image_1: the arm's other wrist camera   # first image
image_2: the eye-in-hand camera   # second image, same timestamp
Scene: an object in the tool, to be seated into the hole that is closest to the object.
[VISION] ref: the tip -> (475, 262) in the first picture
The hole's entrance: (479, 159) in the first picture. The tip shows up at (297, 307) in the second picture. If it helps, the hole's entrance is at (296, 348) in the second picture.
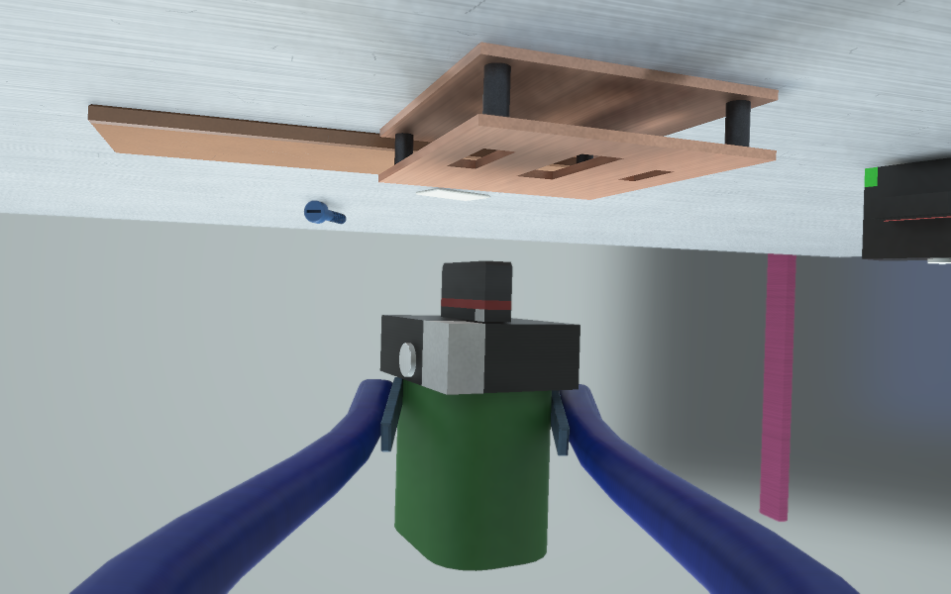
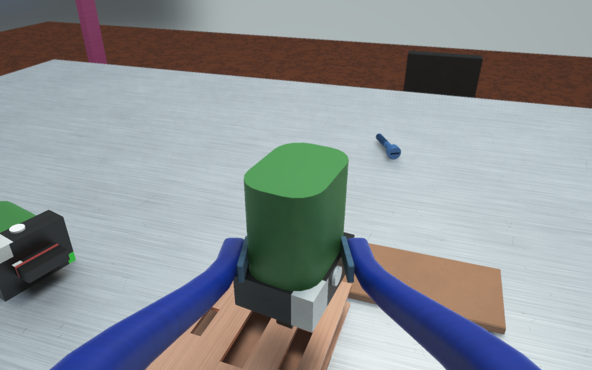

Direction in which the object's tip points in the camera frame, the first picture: [0.03, -1.00, -0.01]
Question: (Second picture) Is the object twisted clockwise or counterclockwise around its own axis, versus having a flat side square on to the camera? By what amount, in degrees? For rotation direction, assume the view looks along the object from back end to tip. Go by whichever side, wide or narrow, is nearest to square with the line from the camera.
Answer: 25° clockwise
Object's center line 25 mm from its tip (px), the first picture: (472, 375)
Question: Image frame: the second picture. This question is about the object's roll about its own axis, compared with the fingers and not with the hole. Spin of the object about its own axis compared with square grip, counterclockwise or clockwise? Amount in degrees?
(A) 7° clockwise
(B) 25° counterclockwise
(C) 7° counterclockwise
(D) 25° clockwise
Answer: D
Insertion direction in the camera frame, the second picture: [-0.01, 0.87, 0.49]
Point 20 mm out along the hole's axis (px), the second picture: (296, 312)
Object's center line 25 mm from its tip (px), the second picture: (297, 255)
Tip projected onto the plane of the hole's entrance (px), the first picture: (478, 159)
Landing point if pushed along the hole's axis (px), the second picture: (296, 347)
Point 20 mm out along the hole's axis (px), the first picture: (476, 250)
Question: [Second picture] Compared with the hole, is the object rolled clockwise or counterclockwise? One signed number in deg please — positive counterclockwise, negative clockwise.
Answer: -5
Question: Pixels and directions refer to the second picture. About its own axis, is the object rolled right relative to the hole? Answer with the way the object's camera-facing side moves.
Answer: No
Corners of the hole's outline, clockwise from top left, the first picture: (446, 166), (483, 148), (516, 151), (475, 168)
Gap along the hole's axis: 22.7 mm
